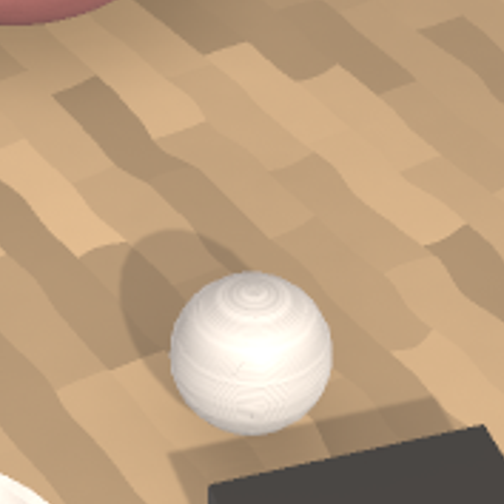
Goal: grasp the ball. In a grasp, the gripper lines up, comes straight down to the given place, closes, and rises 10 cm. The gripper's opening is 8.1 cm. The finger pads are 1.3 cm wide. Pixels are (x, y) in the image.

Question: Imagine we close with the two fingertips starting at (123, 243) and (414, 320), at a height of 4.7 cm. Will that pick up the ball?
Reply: No.
